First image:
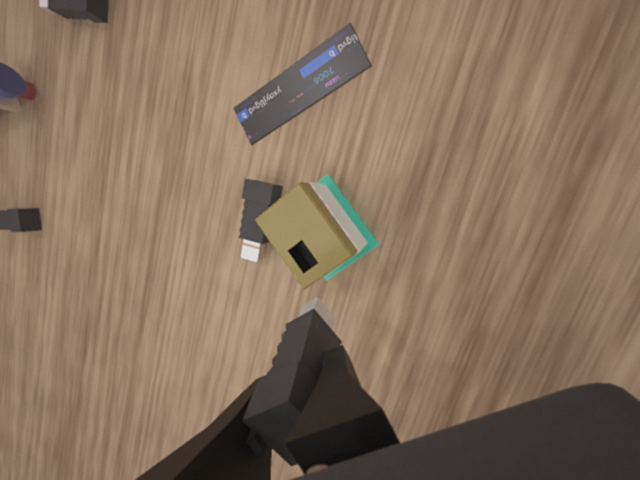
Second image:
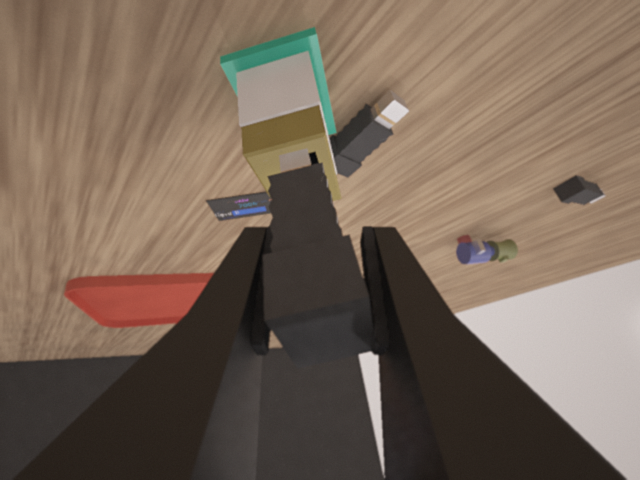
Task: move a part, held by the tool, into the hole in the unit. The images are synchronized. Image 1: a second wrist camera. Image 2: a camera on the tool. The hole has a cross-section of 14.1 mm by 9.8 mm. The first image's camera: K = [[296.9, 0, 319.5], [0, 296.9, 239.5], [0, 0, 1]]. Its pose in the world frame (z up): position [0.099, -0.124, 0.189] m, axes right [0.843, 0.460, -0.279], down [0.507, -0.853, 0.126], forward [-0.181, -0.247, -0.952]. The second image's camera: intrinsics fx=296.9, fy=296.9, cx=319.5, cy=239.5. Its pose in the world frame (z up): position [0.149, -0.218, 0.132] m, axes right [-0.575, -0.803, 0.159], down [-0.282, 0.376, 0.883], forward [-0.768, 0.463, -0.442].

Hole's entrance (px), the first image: [302, 256]
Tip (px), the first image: [318, 311]
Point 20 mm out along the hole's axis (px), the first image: [287, 265]
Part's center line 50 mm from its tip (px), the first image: [292, 425]
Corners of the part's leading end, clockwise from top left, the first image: [303, 305], [317, 296], [334, 317], [320, 324]
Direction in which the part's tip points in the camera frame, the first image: [0.14, -0.39, 0.91]
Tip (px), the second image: [298, 169]
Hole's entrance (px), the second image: [307, 166]
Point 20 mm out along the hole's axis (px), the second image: [314, 208]
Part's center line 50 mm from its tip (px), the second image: [325, 322]
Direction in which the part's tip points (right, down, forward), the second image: [-0.15, -0.71, 0.69]
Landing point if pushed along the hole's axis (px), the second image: [290, 120]
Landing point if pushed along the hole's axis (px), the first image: [330, 296]
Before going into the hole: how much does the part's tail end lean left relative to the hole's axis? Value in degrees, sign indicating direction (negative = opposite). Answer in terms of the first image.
-8
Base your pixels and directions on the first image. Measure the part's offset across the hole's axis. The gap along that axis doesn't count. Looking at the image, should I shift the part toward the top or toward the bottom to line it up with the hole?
Shift it toward the top of the image.
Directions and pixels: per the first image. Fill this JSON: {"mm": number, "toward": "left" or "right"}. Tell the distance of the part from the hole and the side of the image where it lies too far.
{"mm": 14, "toward": "right"}
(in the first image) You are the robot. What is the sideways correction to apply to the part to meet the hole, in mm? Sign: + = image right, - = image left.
-14 mm
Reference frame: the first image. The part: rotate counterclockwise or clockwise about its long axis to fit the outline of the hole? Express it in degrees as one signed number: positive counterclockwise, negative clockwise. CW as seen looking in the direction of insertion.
3
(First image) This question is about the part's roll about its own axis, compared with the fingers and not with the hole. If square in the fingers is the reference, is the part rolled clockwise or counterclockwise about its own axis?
Counterclockwise
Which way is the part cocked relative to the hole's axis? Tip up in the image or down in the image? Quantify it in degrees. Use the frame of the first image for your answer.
Up, 15 degrees
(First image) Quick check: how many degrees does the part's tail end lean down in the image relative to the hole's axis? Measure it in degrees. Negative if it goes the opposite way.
15
